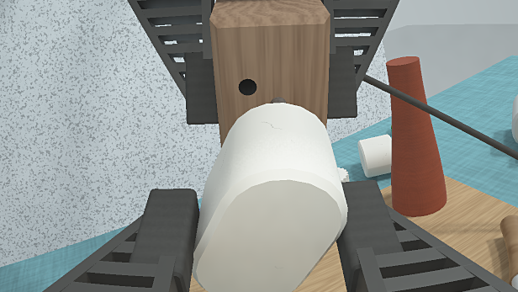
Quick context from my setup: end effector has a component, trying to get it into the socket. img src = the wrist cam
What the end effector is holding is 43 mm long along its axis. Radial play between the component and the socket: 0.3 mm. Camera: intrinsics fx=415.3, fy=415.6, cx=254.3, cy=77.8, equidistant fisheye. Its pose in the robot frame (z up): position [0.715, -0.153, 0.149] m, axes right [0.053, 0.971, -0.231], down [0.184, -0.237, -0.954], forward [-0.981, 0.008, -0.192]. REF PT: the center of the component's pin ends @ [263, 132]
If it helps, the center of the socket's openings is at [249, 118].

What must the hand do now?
Turn the component 25° counterclockwise, as seen from its rear end. Move the component 0.38 cm left and 0.18 cm closer to the camera. Then guide it straight in.
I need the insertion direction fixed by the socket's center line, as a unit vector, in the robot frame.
[-0.97, 0.10, 0.21]
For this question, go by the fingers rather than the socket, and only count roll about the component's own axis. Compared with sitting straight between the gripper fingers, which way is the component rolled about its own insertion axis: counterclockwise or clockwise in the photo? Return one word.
clockwise
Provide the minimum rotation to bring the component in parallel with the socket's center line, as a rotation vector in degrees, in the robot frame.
[0, 0, 1]
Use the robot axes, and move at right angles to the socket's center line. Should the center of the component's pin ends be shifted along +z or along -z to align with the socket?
+z
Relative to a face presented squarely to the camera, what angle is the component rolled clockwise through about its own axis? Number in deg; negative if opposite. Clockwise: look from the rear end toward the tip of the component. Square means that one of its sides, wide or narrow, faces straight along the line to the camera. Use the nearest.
24
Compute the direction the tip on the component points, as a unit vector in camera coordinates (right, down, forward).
[0.01, -0.40, 0.91]
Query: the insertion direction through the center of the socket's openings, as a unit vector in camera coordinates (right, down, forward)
[-0.01, -0.41, 0.91]
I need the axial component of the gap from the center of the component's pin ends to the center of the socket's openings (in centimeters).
0.46
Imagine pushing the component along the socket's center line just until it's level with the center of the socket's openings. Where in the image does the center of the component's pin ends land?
[263, 123]
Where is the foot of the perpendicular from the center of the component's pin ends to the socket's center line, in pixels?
[249, 126]
